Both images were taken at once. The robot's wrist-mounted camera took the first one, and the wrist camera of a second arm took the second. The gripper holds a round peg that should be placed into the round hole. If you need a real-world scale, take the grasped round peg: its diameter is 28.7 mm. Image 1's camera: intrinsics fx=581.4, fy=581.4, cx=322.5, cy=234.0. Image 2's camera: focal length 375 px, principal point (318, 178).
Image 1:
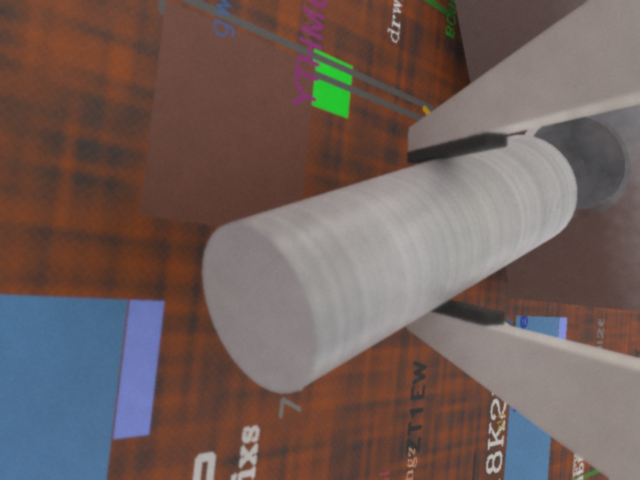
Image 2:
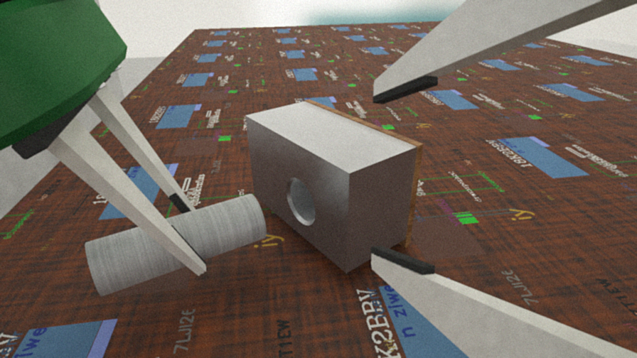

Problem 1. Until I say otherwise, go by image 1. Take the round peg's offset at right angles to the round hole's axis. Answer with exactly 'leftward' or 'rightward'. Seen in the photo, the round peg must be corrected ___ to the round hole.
rightward

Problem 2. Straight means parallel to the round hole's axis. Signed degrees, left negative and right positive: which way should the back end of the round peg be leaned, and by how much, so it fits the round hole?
+2.6°

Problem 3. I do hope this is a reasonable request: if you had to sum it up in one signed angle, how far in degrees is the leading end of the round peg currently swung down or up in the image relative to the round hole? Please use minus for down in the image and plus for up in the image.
-6.2°

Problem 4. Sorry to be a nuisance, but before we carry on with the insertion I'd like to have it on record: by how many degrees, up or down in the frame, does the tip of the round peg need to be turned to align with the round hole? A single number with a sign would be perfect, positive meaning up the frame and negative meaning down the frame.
+6.2°

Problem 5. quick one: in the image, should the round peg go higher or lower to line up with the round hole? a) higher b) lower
b

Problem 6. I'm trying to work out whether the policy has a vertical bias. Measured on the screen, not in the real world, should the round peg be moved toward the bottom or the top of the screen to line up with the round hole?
Bottom

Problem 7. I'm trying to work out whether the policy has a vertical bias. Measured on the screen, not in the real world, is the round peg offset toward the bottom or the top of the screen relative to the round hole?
Top
